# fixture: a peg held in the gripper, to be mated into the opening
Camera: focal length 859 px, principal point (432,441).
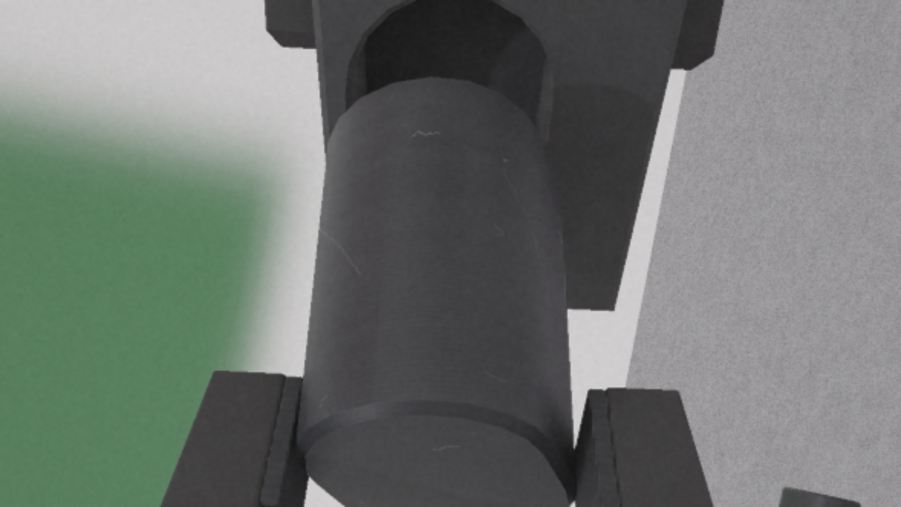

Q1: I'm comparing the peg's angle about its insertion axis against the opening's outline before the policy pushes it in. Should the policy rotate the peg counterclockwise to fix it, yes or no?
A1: No.
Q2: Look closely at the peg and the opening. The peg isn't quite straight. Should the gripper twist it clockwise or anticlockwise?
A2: clockwise
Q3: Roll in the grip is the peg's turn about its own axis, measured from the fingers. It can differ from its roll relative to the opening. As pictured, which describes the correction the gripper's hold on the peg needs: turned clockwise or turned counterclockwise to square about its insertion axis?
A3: It needs to be turned clockwise.
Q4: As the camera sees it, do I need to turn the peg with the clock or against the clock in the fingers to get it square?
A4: with
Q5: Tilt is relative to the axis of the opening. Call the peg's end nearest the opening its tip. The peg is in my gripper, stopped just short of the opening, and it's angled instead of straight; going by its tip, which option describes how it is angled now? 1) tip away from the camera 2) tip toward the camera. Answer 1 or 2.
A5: 2
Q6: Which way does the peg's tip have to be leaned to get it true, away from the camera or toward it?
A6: Away
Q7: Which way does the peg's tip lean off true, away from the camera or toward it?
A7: Toward
